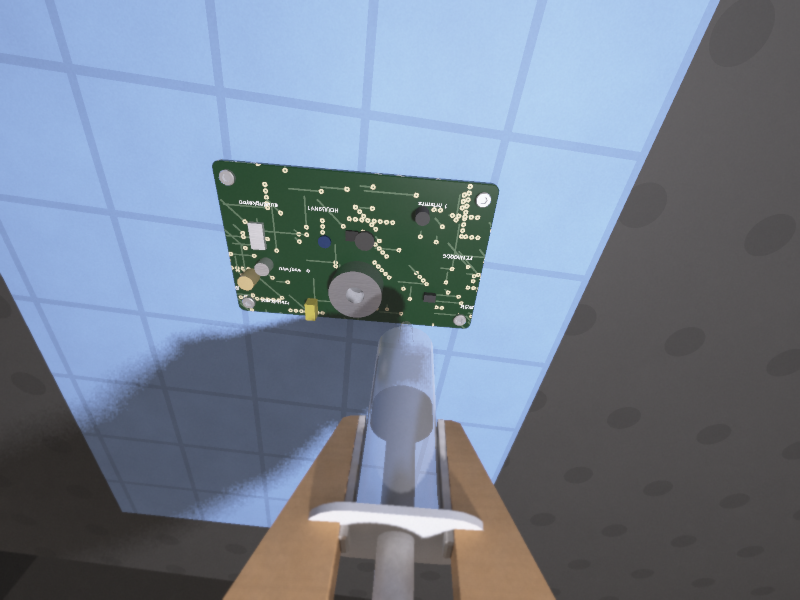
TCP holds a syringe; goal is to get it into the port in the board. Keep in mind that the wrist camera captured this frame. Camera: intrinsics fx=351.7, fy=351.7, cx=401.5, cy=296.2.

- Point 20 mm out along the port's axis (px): x=346, y=324
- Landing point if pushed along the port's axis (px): x=407, y=296
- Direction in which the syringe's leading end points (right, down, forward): [0.04, -0.55, 0.83]
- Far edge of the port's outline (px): x=354, y=303
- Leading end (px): x=406, y=325
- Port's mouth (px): x=355, y=295
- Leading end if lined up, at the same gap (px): x=346, y=324
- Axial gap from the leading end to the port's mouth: 1.98 cm
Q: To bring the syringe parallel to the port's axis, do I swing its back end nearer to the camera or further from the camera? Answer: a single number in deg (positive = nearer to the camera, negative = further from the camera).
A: +3
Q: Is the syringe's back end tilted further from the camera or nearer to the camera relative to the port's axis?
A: Further
